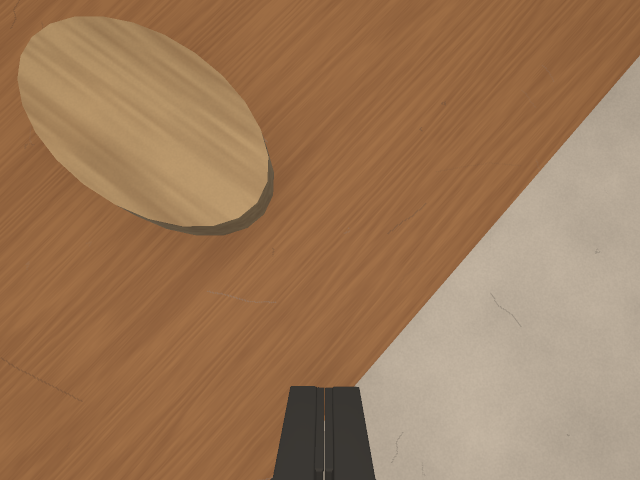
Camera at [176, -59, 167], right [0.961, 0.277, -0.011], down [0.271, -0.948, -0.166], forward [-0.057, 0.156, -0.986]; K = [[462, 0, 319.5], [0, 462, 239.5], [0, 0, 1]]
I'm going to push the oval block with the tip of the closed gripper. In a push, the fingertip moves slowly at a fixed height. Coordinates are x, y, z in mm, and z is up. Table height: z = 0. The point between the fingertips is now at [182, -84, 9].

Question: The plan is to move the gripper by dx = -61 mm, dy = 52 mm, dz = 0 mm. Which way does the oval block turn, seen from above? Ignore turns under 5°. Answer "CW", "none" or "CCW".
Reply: none

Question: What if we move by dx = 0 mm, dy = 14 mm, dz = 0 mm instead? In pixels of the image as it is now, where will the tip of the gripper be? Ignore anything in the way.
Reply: [336, 357]
